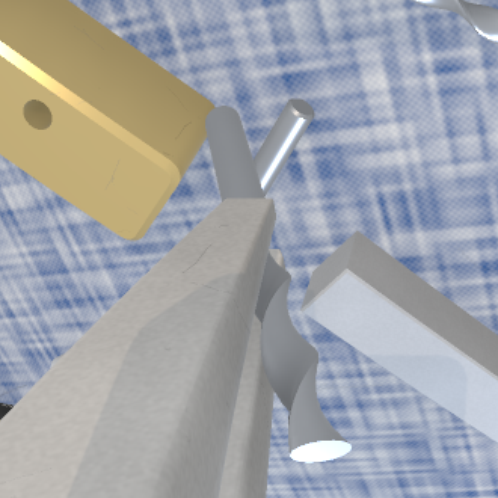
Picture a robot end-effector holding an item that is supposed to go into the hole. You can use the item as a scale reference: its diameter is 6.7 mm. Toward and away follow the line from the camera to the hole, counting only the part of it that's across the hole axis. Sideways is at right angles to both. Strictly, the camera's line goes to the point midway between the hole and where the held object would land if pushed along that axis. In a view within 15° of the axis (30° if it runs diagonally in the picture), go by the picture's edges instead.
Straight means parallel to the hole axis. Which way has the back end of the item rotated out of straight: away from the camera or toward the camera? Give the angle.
Toward the camera, 20°
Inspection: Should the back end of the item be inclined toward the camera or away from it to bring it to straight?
The back end should be inclined 20° away from the camera.
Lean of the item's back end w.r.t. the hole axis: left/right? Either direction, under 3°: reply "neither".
right
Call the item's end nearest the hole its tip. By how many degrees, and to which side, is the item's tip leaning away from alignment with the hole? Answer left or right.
14 degrees, left
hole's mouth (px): (37, 114)
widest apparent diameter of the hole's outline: 33 px
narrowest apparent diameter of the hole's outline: 25 px
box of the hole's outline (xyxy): [23, 99, 52, 129]
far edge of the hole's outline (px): (30, 125)
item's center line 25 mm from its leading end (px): (238, 182)
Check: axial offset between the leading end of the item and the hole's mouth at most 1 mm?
no
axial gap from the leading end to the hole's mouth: 5 mm
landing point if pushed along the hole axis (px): (229, 109)
